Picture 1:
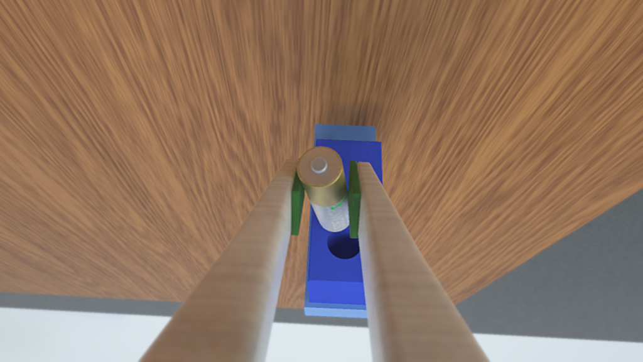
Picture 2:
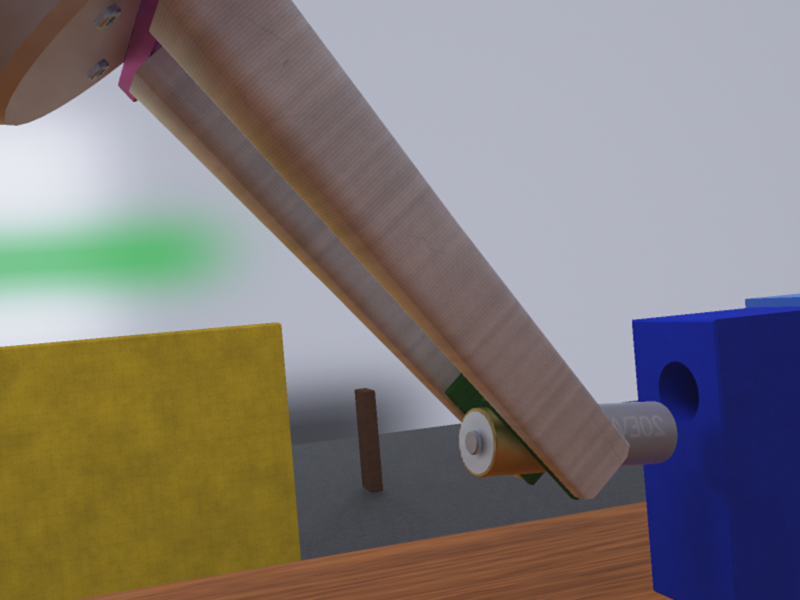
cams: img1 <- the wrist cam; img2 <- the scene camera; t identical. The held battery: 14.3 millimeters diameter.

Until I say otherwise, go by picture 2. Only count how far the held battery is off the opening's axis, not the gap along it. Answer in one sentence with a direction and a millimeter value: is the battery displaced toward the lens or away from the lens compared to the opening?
It is displaced 3.2 mm toward the lens.

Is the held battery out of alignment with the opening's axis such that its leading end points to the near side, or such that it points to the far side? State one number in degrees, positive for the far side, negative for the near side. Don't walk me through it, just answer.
9

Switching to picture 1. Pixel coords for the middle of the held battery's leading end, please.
(335, 215)

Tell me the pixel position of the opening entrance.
(344, 242)

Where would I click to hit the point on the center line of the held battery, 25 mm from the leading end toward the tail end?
(328, 194)

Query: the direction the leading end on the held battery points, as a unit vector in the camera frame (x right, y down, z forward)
[0.13, 0.38, 0.92]

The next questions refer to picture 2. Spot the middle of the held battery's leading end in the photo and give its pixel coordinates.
(655, 432)

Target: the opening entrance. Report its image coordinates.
(678, 392)

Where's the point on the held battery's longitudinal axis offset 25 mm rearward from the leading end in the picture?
(571, 437)

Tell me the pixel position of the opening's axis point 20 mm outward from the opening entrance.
(608, 402)

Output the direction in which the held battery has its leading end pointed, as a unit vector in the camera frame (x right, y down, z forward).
[0.88, 0.03, 0.48]

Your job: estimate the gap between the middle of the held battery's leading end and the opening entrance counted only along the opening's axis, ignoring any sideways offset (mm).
10.7

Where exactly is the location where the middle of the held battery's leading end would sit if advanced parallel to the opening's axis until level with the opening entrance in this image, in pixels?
(693, 426)

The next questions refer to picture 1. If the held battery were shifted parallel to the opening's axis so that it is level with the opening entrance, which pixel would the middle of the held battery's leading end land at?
(334, 225)

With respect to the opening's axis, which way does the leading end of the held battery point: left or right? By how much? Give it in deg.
7 degrees right

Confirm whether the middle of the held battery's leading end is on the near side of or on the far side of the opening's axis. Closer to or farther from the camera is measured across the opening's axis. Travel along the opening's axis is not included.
far side

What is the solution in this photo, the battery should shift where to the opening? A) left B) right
B
